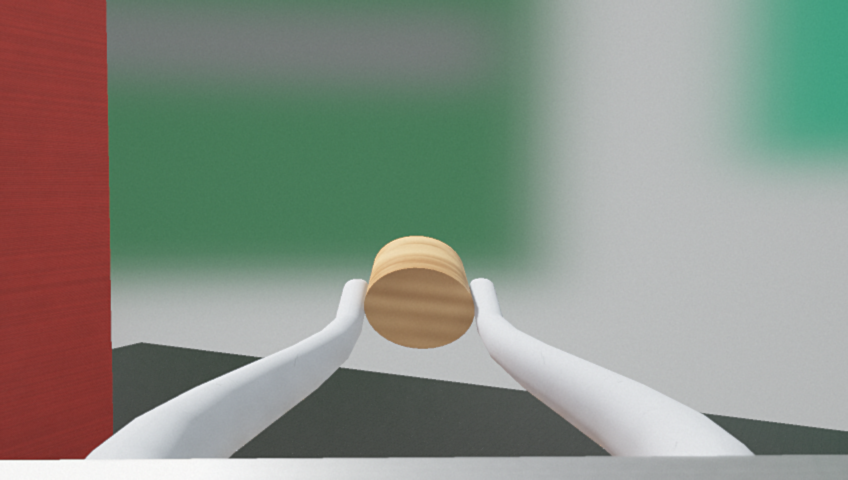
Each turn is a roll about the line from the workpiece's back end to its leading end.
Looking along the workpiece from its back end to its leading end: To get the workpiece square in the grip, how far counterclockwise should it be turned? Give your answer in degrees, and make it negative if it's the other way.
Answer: 7
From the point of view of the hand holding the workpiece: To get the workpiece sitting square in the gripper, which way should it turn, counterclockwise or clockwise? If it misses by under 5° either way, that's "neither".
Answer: Counterclockwise
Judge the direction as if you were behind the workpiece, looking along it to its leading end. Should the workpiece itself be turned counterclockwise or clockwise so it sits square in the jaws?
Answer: Counterclockwise
